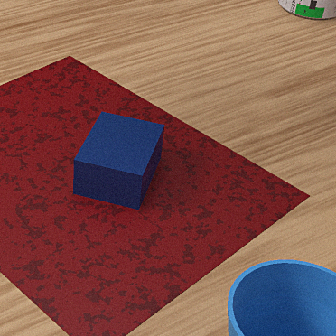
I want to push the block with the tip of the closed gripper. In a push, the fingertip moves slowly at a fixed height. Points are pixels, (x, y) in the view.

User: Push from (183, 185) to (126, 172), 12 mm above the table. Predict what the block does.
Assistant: It slides, and turns clockwise by about 15° (seen from above).
